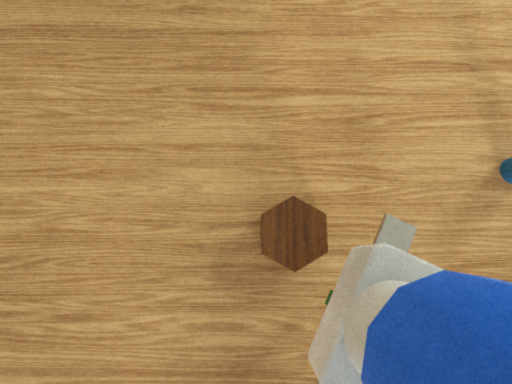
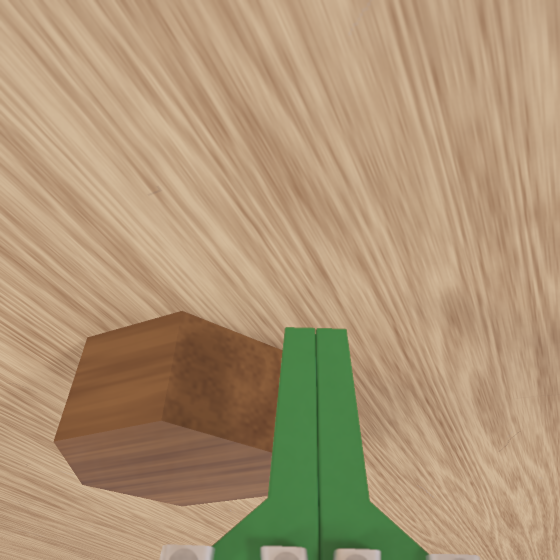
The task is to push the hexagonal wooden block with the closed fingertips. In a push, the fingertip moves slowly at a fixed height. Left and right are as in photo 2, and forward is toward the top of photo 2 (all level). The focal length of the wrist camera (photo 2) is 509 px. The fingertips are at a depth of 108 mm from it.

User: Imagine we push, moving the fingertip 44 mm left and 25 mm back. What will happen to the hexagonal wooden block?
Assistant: It slides, and turns counterclockwise by about 20° (seen from above).

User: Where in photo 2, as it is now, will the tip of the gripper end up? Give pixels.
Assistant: (134, 390)

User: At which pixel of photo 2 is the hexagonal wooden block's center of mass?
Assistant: (181, 418)

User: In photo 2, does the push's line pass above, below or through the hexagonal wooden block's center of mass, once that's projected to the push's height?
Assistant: Above it
